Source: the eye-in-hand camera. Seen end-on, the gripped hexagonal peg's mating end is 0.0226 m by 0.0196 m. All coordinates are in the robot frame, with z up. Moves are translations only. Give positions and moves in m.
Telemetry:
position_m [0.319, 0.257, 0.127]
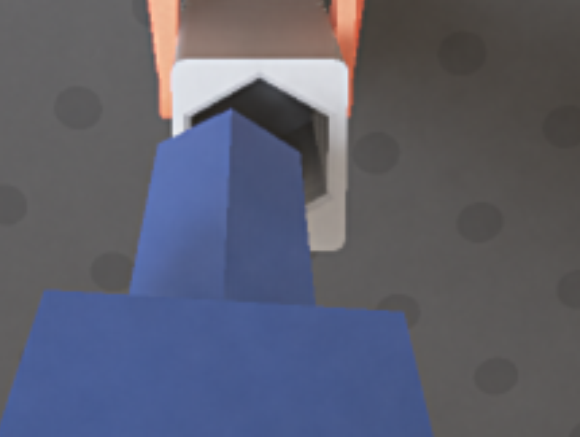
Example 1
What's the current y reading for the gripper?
0.257
